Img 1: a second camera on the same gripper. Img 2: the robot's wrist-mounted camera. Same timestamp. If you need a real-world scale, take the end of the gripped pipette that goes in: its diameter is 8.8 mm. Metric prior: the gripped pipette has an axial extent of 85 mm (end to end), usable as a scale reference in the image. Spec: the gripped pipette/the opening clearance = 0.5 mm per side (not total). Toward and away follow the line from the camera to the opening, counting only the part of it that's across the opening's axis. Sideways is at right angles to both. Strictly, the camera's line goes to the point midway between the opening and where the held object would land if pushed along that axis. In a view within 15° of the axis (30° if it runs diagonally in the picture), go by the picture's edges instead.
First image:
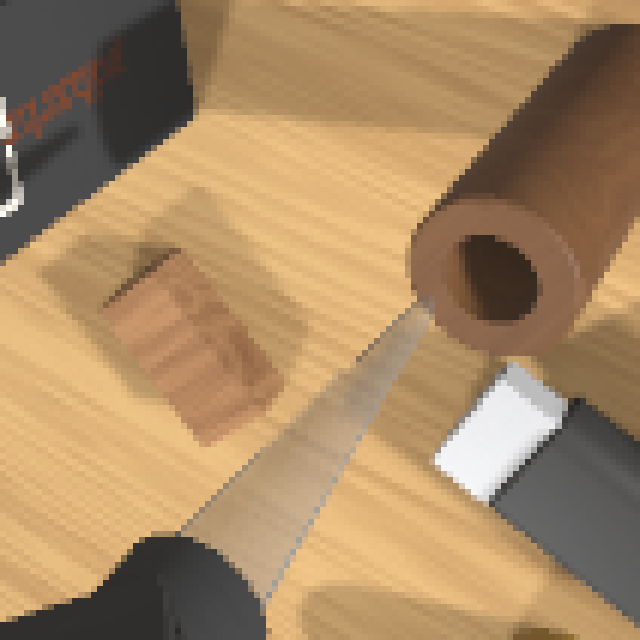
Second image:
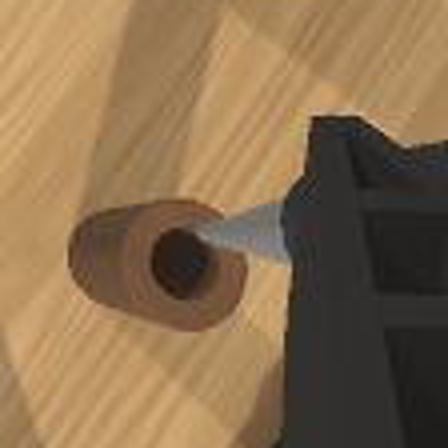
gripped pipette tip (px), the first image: [426, 304]
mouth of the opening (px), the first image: [490, 279]
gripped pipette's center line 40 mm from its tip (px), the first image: [244, 539]
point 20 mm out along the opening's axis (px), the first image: [419, 378]
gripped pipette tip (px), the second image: [202, 233]
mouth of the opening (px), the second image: [184, 263]
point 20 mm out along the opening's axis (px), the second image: [225, 267]
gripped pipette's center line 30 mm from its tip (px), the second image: [278, 231]
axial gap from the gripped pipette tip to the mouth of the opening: 6.7 mm
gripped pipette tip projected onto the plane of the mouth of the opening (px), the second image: [190, 233]
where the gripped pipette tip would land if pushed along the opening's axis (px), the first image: [450, 274]
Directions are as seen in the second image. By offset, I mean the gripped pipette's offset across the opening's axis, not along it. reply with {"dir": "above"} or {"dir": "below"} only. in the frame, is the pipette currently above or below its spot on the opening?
{"dir": "above"}
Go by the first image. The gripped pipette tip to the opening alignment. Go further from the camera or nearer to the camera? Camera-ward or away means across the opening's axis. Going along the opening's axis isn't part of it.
nearer
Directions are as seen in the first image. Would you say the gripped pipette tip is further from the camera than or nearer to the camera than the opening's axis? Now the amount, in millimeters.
further, 2.4 mm
